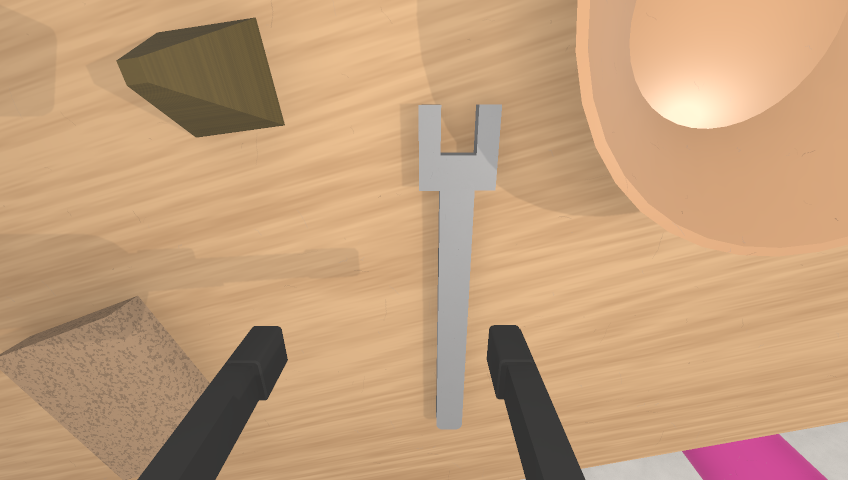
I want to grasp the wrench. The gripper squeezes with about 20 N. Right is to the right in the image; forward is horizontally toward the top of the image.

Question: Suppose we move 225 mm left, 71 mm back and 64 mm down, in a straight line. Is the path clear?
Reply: No

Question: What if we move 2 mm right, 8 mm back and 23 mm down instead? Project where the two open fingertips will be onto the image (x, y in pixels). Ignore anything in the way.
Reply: (313, 322) and (480, 322)

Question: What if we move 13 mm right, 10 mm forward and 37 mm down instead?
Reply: (344, 266) and (503, 265)
